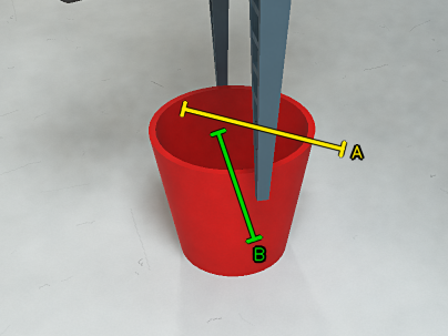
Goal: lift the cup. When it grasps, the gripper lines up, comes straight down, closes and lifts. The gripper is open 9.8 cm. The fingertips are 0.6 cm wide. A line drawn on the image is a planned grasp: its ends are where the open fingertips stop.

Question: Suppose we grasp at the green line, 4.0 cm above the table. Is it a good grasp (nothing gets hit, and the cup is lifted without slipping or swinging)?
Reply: Yes
